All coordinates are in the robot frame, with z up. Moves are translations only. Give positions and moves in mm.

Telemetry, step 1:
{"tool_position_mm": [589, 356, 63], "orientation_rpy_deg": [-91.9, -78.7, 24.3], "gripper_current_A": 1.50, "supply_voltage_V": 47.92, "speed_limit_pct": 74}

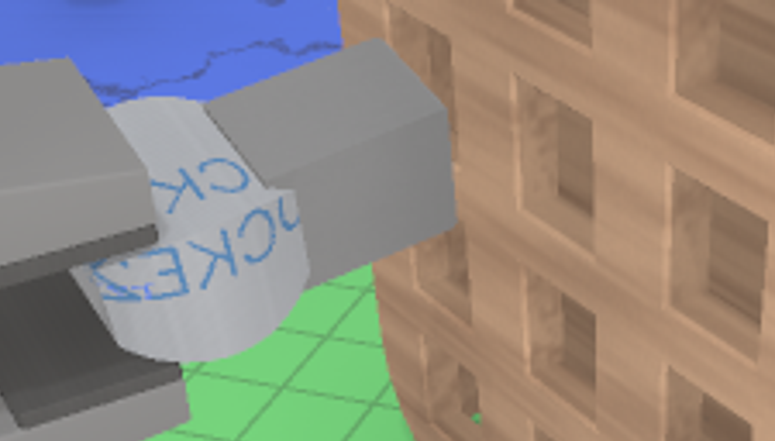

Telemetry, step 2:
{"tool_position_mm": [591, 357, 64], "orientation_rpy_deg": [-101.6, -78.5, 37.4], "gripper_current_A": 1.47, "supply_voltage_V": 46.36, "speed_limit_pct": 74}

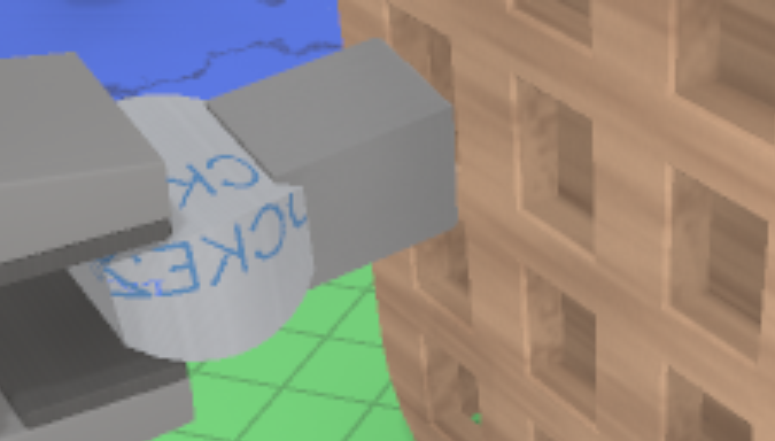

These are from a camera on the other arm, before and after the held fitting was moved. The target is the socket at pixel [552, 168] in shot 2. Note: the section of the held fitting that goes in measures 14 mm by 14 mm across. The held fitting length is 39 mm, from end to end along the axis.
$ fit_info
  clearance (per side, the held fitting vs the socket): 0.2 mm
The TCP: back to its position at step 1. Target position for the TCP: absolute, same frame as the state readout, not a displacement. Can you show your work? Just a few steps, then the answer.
Now at [591, 357, 64]
Move by [-2, -1, -1]
x: 591 - 2 = 589
y: 357 - 1 = 356
z: 64 - 1 = 63
=> [589, 356, 63]
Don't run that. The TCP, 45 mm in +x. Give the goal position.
[636, 357, 64]
